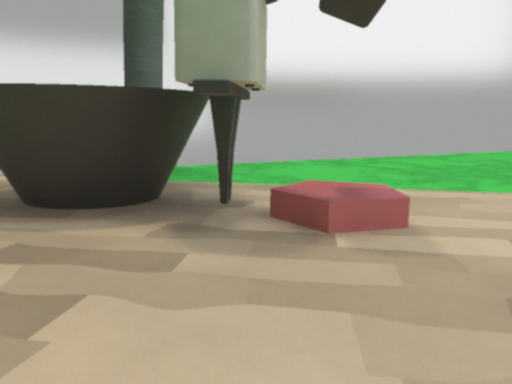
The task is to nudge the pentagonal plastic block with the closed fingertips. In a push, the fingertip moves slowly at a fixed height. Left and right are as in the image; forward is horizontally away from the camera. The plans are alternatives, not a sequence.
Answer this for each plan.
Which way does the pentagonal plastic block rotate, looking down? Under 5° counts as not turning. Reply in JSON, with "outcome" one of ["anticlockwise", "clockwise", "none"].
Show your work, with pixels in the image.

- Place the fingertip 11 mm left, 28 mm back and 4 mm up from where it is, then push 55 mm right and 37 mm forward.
Center of mass: (339, 203)
Path: (201, 204) to (300, 194)
Looking along the push, its line passes 23 mm left of the center of mass.
Pushing on the left turns it clockwise.
Answer: {"outcome": "clockwise"}

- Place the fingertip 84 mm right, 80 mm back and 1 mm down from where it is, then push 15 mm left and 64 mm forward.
Center of mass: (339, 203)
Path: (419, 244) to (349, 211)
Looking along the push, its line passes 1 mm right of the center of mass.
That leaves almost no lever to turn it.
Answer: {"outcome": "none"}
